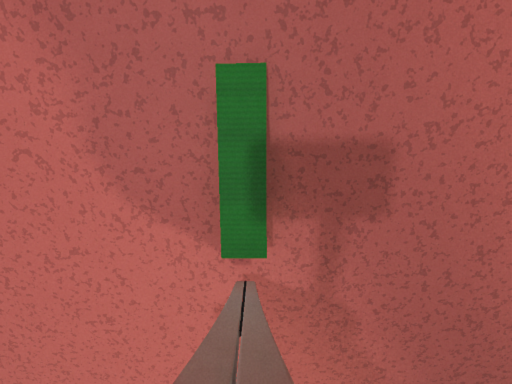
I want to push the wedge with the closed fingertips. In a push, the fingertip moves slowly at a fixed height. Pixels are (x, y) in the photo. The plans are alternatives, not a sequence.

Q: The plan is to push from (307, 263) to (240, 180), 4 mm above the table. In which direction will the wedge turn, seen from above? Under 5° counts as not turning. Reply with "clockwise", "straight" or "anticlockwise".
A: clockwise

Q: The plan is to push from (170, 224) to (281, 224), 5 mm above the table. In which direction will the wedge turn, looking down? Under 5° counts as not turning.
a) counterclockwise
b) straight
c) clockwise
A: a

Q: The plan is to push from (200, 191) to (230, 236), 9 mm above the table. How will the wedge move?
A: It slides, and turns counterclockwise by about 10° (seen from above).

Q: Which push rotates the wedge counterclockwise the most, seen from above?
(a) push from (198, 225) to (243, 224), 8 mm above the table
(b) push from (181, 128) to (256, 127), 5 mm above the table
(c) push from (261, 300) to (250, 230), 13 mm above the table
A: (a)

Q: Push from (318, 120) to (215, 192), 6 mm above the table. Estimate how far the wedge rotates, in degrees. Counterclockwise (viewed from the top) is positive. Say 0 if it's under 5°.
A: 45

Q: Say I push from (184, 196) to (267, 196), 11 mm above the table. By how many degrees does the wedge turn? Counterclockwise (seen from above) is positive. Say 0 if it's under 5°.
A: 29

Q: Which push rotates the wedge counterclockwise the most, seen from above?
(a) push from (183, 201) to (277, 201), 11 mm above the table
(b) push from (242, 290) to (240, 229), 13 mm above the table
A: (a)

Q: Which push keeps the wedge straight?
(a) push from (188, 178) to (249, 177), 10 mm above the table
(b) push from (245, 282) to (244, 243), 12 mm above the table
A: (b)
